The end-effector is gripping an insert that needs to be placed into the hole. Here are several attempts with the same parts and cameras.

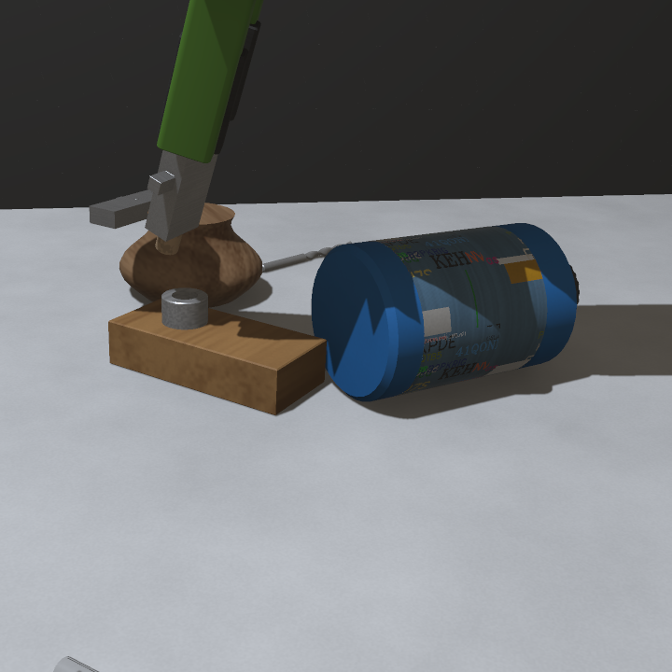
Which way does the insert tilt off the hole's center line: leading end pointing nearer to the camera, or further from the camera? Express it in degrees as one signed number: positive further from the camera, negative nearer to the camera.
16.1
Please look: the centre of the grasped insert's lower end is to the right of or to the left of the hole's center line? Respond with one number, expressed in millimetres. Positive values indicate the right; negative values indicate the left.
-5.8
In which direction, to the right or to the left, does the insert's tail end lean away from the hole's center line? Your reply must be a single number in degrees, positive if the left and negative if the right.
-12.5
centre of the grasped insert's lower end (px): (166, 248)

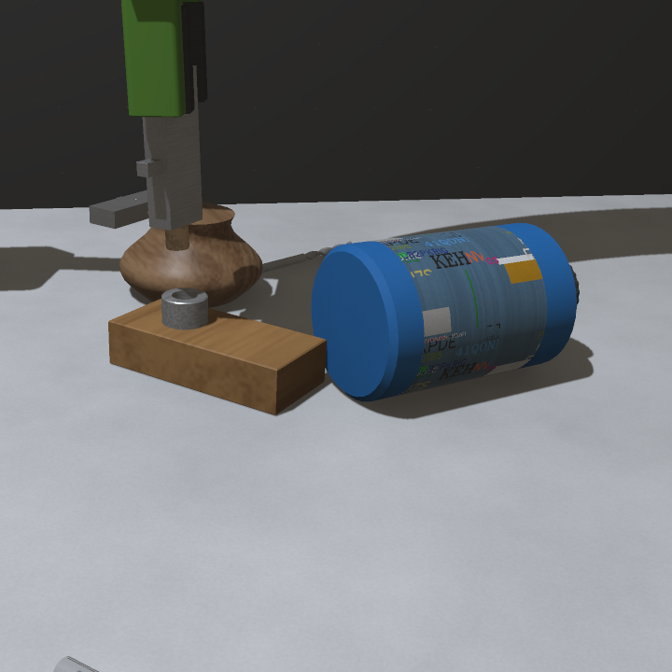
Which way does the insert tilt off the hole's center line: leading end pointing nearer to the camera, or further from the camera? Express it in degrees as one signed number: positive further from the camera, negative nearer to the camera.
-1.2
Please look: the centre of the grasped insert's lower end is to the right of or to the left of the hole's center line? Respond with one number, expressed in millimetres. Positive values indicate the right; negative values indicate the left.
-2.2
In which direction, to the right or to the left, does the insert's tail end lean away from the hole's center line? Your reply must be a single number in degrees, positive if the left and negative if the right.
2.4
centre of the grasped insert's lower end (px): (177, 247)

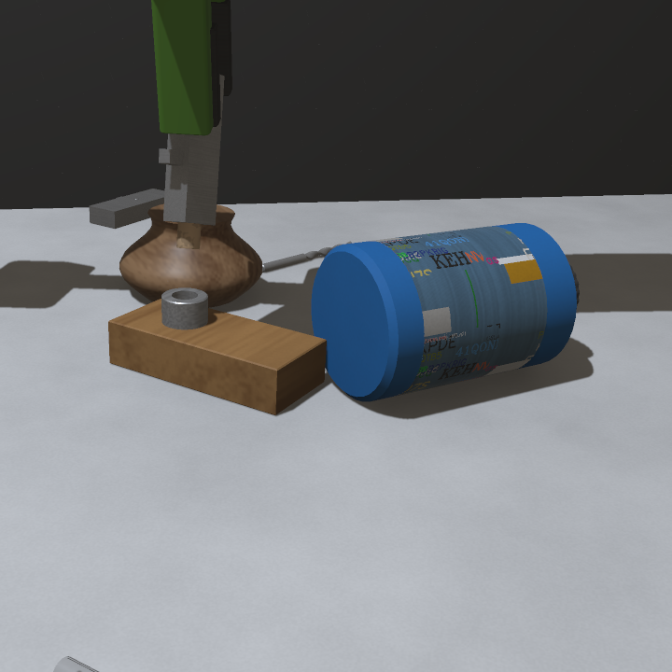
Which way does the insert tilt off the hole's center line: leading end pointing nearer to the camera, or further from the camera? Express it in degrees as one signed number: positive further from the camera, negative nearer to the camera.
-17.0
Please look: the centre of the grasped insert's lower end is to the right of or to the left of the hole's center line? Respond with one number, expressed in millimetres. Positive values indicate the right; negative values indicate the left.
1.2
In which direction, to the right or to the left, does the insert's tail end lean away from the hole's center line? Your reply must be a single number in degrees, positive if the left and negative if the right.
-3.6
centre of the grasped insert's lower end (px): (188, 248)

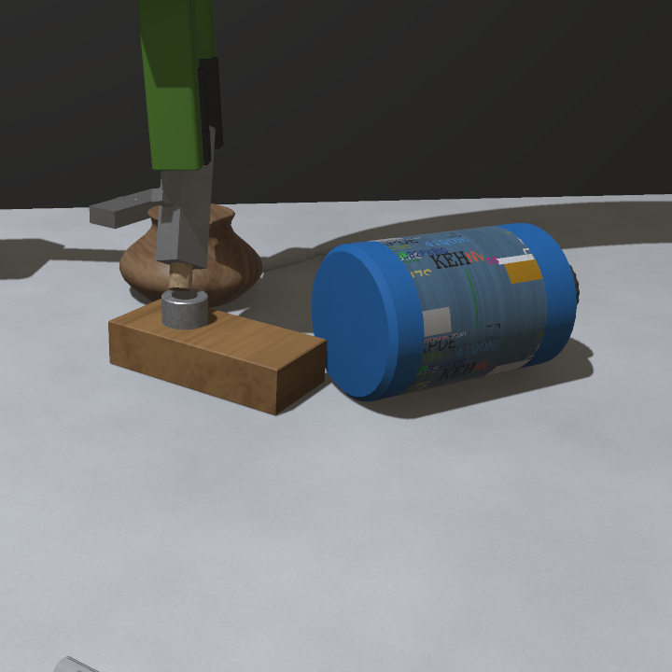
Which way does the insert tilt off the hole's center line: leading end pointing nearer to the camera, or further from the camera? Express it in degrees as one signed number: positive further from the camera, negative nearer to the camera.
-28.7
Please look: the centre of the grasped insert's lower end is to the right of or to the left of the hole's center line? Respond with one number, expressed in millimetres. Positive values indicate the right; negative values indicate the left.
-1.6
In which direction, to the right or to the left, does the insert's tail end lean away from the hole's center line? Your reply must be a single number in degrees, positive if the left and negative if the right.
-3.9
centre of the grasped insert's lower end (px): (179, 289)

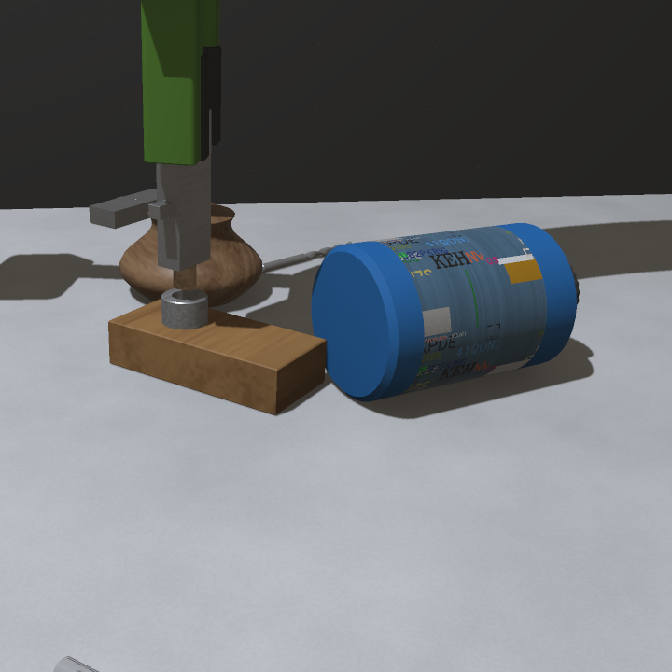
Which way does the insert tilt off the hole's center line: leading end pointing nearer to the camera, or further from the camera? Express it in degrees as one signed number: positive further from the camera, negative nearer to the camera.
0.0
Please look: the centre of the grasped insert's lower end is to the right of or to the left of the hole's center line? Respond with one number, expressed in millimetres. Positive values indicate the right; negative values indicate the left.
0.0
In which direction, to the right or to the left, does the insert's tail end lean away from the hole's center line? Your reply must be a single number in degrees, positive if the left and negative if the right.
0.0
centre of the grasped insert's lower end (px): (184, 286)

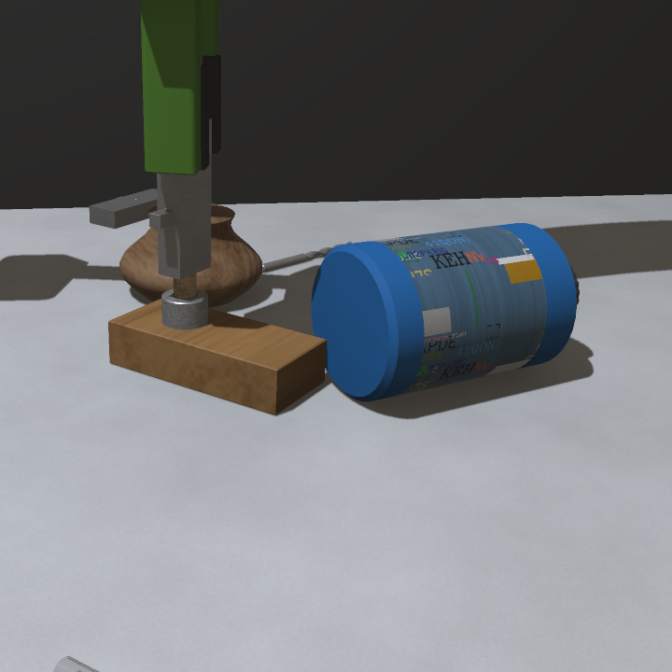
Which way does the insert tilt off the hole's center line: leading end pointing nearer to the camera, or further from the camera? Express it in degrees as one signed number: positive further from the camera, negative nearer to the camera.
0.0
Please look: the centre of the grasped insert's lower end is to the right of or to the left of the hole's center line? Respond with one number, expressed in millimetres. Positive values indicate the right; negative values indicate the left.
0.1
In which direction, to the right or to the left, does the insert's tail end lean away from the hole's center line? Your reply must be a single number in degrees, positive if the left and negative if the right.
-0.1
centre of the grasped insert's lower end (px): (184, 294)

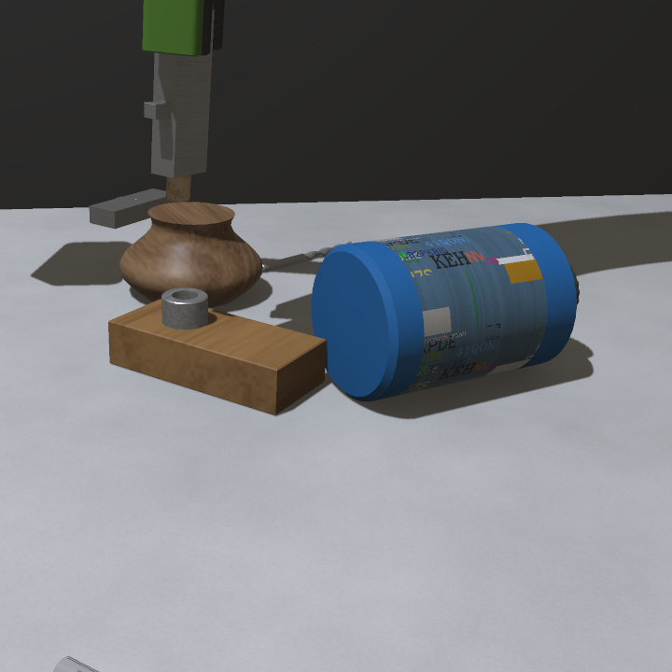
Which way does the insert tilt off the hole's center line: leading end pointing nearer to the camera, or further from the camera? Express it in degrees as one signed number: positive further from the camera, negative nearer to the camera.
-1.3
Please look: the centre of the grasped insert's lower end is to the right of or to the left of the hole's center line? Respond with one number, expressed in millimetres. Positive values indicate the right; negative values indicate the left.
-2.0
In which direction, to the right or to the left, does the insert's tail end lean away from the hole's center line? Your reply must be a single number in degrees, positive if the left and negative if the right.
-2.7
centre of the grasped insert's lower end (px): (178, 198)

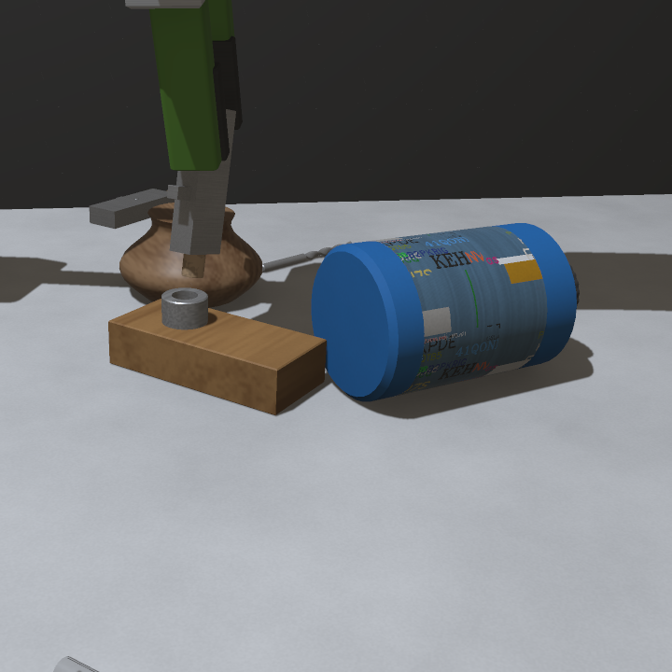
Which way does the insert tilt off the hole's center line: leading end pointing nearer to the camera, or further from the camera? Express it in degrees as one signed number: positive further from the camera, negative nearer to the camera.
-11.3
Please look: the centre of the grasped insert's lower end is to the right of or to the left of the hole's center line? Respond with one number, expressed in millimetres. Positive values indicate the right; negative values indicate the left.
2.6
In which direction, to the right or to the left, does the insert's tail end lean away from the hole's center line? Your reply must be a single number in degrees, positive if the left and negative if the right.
-6.3
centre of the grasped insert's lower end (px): (192, 276)
